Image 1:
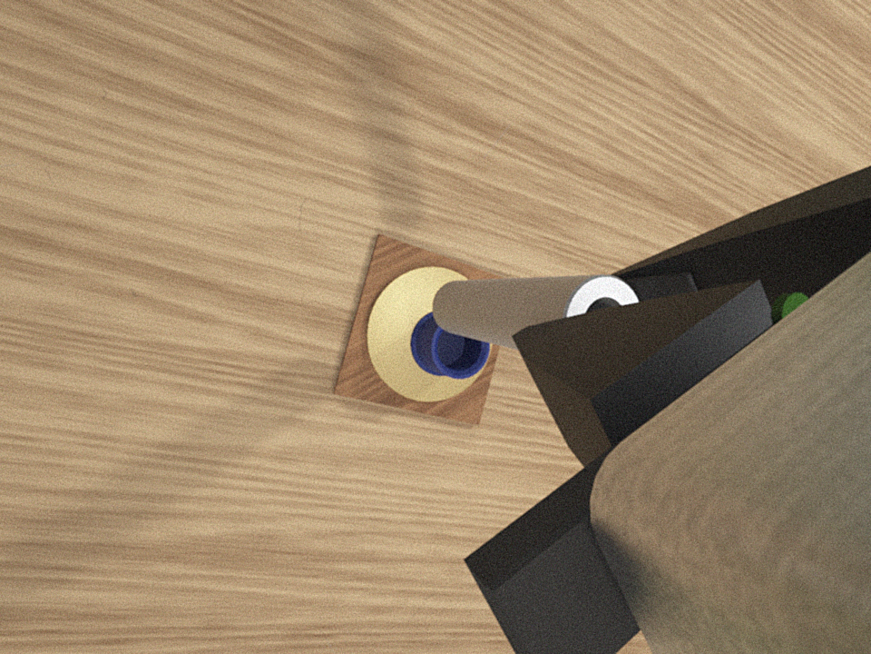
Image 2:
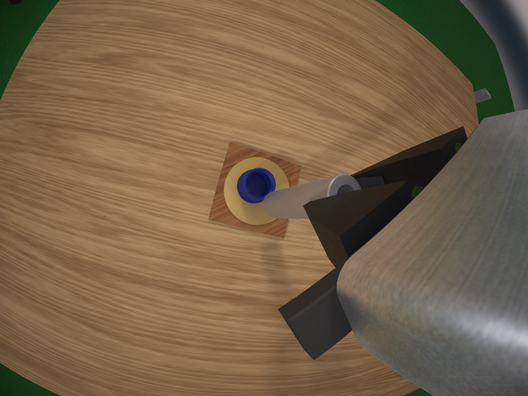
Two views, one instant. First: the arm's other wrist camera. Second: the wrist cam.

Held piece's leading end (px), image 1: (457, 307)
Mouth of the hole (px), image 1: (461, 347)
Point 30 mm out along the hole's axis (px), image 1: (491, 354)
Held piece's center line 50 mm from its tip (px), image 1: (512, 312)
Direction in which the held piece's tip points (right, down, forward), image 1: [-0.32, -0.06, 0.95]
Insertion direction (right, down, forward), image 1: [-0.36, -0.04, 0.93]
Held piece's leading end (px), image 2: (275, 204)
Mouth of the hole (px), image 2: (260, 184)
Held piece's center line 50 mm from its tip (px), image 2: (302, 201)
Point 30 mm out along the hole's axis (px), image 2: (269, 180)
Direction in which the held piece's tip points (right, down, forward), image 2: [-0.32, 0.06, 0.95]
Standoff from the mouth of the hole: 15.6 mm
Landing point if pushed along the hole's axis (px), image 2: (270, 204)
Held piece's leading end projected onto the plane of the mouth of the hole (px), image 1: (443, 306)
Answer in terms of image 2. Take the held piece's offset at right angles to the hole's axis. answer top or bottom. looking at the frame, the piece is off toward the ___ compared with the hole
bottom
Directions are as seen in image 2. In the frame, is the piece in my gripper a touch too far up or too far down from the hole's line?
down
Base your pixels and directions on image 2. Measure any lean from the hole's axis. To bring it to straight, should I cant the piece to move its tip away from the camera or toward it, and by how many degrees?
Tip away from the camera, 3°
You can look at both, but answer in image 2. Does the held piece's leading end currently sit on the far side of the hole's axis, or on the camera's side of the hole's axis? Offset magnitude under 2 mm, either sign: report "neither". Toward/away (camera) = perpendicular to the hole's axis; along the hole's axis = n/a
Far side
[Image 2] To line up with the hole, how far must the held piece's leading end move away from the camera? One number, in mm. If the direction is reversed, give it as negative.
-5.6
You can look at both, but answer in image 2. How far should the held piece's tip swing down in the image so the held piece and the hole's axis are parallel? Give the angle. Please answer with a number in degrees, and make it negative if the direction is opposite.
-1
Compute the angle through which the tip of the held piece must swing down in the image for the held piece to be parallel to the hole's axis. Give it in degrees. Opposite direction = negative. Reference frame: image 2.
-1
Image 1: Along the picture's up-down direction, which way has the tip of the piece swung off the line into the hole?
Upward
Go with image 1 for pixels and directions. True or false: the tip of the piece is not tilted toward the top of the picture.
False
